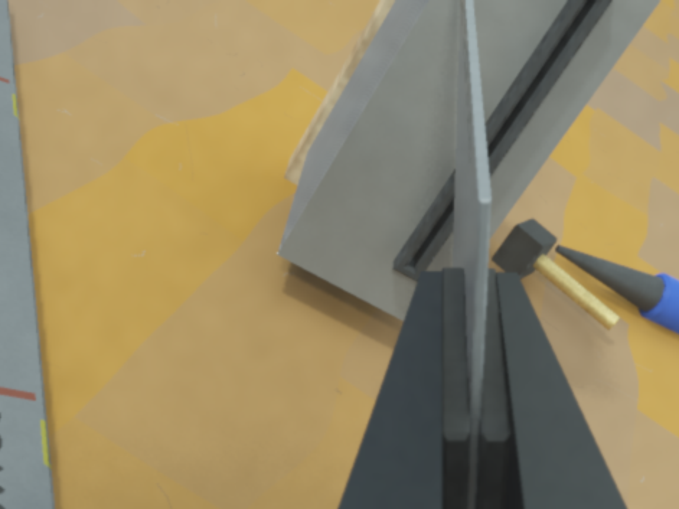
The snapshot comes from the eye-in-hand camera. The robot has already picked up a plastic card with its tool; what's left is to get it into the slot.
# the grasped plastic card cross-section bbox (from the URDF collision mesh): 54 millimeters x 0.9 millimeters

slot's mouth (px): [496, 142]

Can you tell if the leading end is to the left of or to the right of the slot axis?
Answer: left

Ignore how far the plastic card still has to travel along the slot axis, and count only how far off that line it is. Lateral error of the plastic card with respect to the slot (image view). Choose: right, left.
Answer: Left
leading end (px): [459, 129]
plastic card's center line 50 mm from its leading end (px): [464, 286]

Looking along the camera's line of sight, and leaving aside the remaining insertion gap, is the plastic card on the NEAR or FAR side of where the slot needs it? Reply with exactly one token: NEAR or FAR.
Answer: NEAR
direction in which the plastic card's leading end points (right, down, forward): [0.03, -0.53, 0.85]

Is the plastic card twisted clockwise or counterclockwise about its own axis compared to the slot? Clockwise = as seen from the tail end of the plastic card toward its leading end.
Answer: counterclockwise
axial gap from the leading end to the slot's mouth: 8.0 mm
